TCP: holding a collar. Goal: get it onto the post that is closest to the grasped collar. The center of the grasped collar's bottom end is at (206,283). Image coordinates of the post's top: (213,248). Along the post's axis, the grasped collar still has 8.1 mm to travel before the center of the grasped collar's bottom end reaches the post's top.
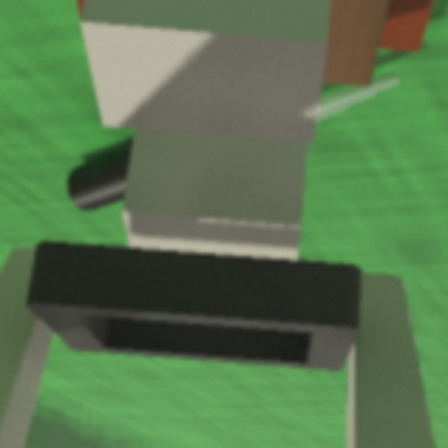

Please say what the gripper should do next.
Tilt the collar's back end 7 degrees to the near side, pivoting on its leading end. Shift the collar 13 mm to the far side. Then guide it straight on.
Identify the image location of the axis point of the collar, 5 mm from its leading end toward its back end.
(201,333)
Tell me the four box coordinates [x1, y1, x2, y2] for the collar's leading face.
[33, 238, 363, 319]
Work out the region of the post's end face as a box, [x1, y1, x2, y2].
[122, 211, 301, 281]
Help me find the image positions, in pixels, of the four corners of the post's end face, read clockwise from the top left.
(122,211), (301,226), (294,281), (134,268)
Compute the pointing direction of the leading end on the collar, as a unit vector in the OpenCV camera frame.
[0.07, -0.90, 0.42]
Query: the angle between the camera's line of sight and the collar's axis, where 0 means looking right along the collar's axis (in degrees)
79
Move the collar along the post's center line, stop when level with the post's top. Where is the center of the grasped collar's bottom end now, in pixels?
(215,208)
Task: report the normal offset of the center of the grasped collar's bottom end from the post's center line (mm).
13
